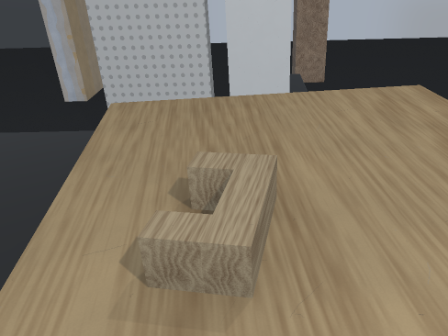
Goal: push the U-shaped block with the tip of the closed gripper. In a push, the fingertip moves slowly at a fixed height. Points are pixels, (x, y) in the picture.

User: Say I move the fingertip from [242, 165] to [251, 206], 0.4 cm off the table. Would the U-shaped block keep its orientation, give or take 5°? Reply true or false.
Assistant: false
